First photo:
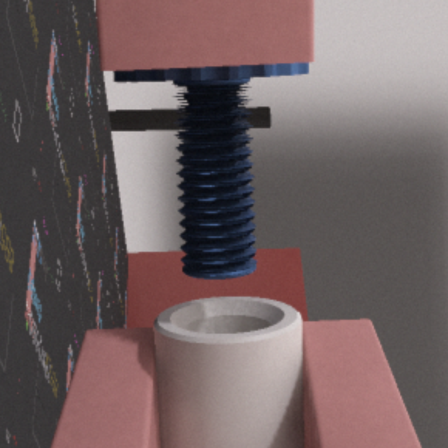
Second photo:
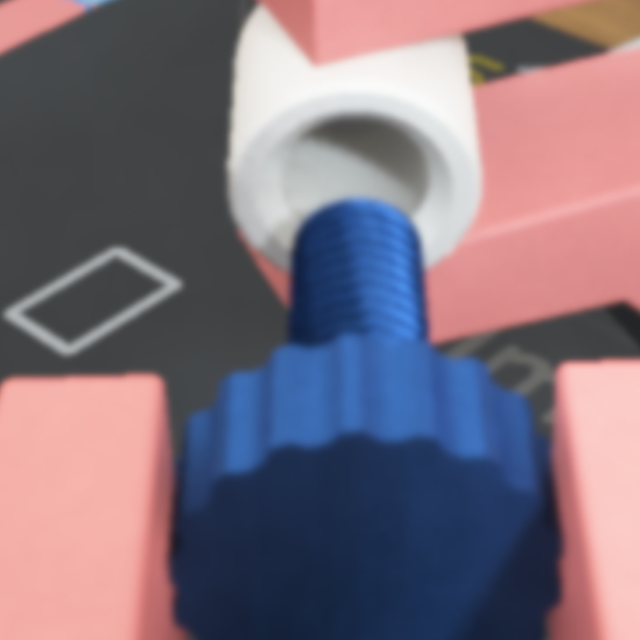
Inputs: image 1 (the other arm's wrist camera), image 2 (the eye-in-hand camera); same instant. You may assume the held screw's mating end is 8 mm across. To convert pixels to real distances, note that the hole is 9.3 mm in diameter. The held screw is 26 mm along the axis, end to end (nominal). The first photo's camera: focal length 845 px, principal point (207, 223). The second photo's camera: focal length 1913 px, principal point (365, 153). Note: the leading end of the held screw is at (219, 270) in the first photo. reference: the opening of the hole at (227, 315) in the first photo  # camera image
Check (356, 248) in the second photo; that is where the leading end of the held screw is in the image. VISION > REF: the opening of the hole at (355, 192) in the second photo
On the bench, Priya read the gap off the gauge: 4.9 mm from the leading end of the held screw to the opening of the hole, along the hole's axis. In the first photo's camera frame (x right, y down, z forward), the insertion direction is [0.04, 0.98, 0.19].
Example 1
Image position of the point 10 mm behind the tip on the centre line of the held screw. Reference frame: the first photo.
(215, 174)
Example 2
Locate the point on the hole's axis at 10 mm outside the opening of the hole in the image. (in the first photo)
(223, 221)
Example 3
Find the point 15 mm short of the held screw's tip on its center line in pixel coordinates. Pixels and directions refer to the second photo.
(361, 420)
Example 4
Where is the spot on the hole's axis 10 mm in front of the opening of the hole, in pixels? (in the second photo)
(357, 294)
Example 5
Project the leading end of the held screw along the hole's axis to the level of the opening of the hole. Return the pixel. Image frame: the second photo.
(355, 201)
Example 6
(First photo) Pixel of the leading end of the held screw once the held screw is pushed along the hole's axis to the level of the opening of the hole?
(221, 315)
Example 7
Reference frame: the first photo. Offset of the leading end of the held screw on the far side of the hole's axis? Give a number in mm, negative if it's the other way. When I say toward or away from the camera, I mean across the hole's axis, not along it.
0
